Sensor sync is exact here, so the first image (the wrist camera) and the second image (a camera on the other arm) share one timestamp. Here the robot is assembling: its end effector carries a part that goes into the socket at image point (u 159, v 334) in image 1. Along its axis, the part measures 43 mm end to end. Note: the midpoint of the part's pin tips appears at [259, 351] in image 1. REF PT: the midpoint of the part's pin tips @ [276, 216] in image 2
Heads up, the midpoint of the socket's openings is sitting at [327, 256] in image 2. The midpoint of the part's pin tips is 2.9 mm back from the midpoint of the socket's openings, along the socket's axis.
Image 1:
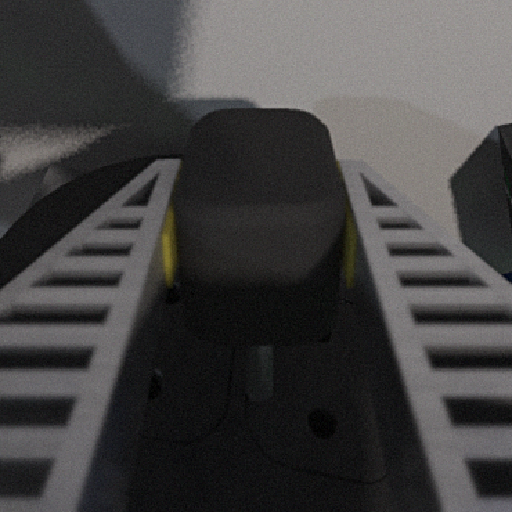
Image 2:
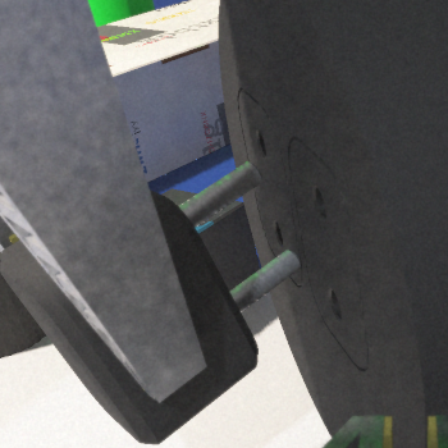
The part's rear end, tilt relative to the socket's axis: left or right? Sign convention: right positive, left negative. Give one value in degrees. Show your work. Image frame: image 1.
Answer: Tip at [259, 351]
30 mm back along its center line: [259, 216]
If it were straight, that would be at [313, 251]
The difference has a component of 62.5 px left
At about 6.1 px/mm, that's 62.5 / 6.1 = 10.2 mm
Its rear end leans asin(10.2 / 30) = 20° that way, so its tip points right
Answer: -20
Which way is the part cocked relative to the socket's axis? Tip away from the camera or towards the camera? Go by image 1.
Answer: towards
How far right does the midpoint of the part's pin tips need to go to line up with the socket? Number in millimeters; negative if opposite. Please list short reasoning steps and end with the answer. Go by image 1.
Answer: Tip at [259, 351], socket at [159, 334]
Gap along the axis ≈ 2.9 mm
Pushed straight in, it lands at [255, 359]
Its miss has a component of 97.8 px right
Scale that way ≈ 5.29 px/mm
Offset = 97.8 / 5.29 = 18.5 mm
Answer: -18.5
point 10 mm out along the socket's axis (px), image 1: [170, 303]
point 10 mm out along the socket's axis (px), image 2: [269, 272]
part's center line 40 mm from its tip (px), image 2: [87, 348]
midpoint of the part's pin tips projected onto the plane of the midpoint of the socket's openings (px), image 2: [291, 212]
